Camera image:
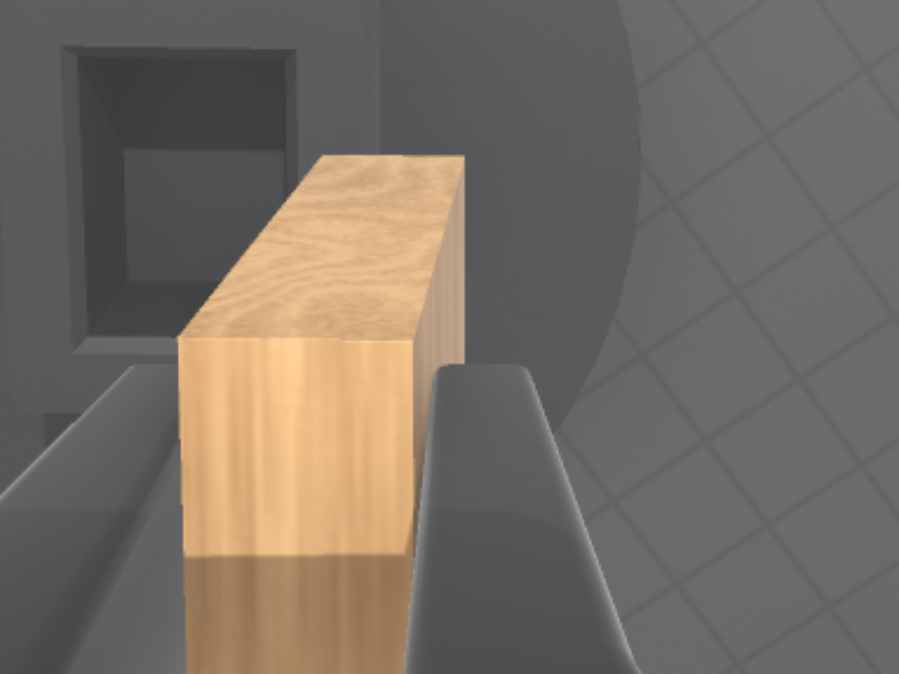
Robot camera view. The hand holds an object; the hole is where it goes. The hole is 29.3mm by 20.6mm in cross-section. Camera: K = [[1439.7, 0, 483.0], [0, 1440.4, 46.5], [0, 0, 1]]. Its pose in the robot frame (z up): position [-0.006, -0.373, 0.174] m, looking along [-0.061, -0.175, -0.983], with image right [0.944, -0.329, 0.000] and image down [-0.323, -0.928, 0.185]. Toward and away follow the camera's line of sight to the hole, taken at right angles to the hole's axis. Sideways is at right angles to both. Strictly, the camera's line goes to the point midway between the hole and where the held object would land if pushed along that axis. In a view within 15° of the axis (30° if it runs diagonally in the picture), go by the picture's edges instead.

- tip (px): (394, 272)
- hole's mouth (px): (182, 204)
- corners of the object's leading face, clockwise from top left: (322, 154), (465, 156), (465, 388), (325, 386)
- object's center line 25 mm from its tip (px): (359, 366)
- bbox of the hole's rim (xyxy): [73, 59, 287, 344]
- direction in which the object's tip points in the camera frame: [0.04, -0.12, 0.99]
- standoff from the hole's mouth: 15 mm
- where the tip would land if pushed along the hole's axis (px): (404, 220)
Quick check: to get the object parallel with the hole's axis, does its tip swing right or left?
left
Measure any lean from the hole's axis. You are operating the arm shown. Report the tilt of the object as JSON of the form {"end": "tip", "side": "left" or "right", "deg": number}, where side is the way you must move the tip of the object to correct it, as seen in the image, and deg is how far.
{"end": "tip", "side": "left", "deg": 4}
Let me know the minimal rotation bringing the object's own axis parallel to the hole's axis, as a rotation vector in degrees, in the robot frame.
[4, 1, 0]
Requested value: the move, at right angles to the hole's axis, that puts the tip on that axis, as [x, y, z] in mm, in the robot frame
[-20.4, 8.9, 0.0]
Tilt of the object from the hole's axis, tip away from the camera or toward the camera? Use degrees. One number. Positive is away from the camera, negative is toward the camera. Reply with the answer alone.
3
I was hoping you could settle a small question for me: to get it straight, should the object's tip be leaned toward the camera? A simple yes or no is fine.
Yes
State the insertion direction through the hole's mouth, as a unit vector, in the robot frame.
[0.00, 0.00, -1.00]
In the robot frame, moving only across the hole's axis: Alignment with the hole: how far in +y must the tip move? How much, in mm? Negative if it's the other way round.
9
